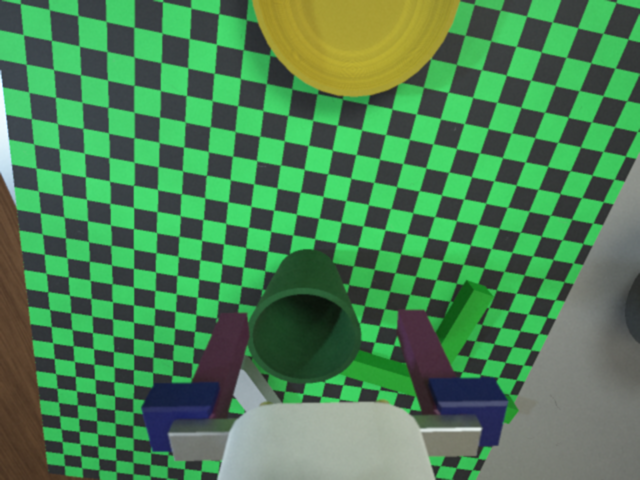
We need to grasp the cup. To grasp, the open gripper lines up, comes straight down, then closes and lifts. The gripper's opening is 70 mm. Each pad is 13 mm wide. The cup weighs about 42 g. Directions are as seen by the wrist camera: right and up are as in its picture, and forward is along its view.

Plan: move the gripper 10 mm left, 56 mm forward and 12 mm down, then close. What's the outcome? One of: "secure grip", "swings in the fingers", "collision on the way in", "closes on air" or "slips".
secure grip

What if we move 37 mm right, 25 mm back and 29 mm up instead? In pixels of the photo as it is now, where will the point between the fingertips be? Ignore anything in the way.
[414, 264]

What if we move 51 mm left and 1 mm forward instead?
[215, 321]
